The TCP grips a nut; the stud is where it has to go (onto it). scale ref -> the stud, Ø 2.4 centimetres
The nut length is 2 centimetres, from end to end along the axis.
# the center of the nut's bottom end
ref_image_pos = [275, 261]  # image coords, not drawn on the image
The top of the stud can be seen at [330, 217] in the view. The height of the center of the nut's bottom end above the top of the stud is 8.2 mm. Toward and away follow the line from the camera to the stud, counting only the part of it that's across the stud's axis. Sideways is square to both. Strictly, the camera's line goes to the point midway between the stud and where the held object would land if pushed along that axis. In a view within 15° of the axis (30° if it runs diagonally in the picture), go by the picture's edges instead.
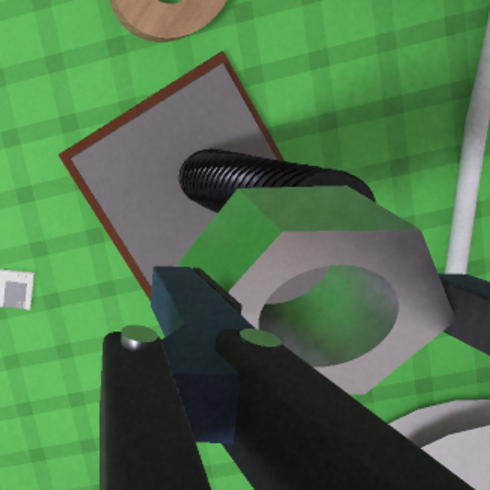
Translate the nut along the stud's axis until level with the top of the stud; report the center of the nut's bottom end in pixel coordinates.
[257, 250]
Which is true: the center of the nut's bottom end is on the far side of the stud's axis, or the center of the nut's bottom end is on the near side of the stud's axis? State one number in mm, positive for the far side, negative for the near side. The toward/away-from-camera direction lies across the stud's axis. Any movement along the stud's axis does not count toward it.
-12
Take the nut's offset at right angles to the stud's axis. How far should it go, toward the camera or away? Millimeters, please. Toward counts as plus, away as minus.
-12 mm
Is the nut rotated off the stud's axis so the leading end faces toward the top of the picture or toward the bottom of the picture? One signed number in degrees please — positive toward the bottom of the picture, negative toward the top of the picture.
-13
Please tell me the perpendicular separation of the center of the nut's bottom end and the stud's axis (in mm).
19 mm
